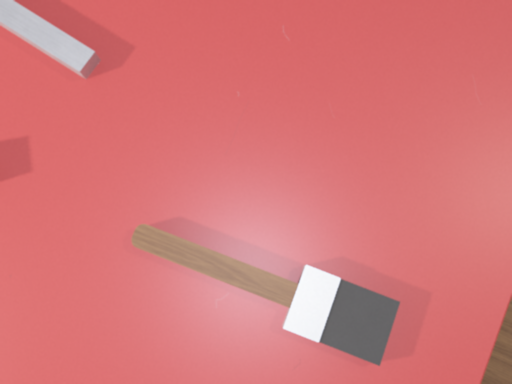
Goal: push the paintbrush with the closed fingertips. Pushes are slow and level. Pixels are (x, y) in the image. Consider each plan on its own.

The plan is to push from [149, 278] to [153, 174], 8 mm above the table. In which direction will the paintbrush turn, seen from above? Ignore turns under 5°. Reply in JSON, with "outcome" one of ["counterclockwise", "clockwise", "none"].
{"outcome": "clockwise"}

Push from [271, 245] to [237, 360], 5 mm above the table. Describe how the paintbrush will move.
It slides, and turns counterclockwise by about 45° (seen from above).

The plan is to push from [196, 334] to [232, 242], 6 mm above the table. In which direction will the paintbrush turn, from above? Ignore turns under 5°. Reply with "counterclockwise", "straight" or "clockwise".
clockwise

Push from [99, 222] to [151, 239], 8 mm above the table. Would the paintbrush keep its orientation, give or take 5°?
Yes.

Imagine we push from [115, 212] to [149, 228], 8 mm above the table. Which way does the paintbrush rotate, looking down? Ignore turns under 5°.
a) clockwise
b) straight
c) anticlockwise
b

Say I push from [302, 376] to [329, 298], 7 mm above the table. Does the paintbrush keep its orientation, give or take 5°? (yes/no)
no
